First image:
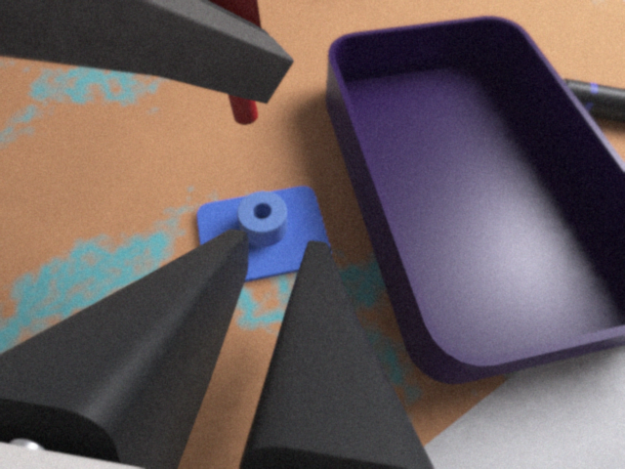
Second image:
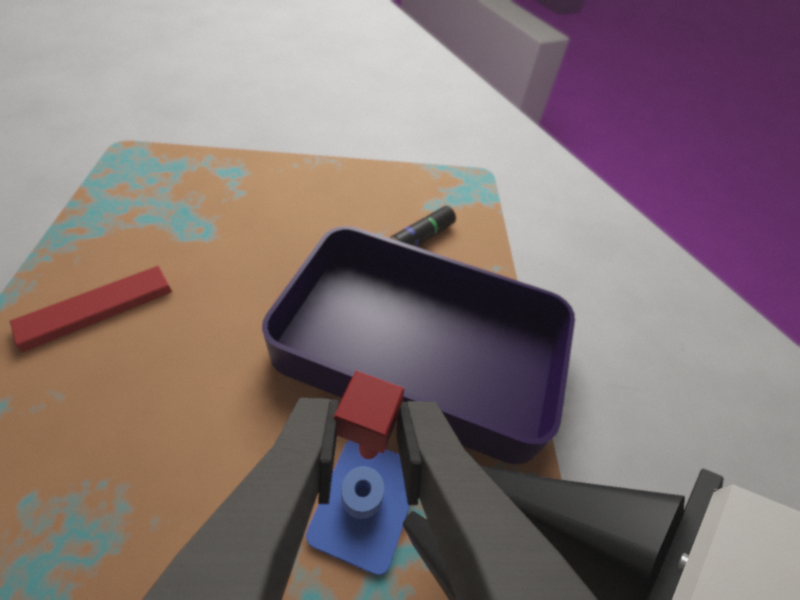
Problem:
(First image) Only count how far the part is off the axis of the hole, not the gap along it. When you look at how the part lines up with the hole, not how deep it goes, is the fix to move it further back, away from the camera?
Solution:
Yes
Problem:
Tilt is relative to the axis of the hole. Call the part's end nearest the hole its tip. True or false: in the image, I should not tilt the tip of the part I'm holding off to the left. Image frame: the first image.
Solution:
False
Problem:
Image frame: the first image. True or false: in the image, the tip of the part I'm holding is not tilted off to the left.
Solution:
True
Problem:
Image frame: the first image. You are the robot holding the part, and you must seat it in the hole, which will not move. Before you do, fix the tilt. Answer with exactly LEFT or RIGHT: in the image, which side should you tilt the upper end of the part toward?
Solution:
RIGHT
